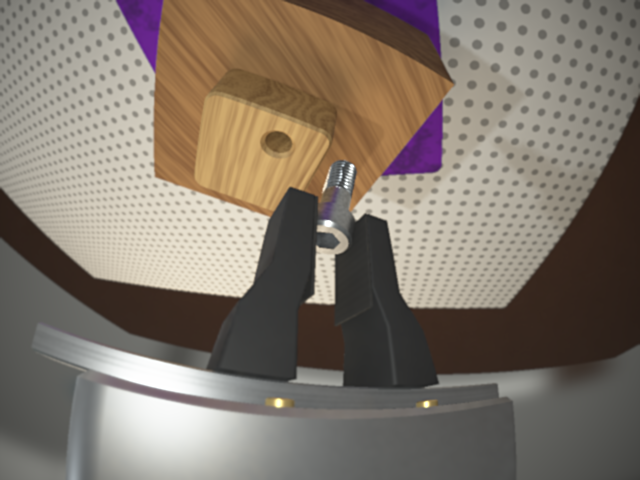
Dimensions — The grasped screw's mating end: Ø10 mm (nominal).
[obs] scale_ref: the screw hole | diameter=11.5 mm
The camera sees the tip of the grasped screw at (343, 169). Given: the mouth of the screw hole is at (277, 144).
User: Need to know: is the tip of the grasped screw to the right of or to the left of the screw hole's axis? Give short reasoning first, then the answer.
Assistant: Tip at (343, 169), screw hole at (277, 144)
Gap along the axis ≈ 13.3 mm
Pushed straight in, it lands at (346, 147)
Its miss has a component of 67.4 px right
Scale that way ≈ 2.51 px/mm
Offset = 67.4 / 2.51 = 26.9 mm
Final answer: right
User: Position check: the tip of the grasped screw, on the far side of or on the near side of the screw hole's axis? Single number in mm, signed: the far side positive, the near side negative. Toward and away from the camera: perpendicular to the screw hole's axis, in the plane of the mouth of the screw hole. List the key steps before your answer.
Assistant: Tip at (343, 169), screw hole at (277, 144)
Gap along the axis ≈ 13.3 mm
Pushed straight in, it lands at (346, 147)
Its miss has a component of 13.0 px to the near side
Scale that way ≈ 1.94 px/mm
Offset = 13.0 / 1.94 = 6.7 mm
Final answer: -6.7
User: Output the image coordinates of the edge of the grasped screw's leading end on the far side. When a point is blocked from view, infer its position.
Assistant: (340, 179)
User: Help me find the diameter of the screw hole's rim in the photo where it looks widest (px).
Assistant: 28
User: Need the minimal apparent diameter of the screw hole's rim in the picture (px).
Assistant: 21
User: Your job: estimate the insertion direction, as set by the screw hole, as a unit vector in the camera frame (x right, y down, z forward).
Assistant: [0.13, -0.81, 0.57]
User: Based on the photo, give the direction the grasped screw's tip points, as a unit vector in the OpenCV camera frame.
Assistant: [0.21, -0.77, 0.60]
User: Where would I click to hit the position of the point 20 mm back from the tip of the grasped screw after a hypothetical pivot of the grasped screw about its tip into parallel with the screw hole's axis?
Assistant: (338, 211)
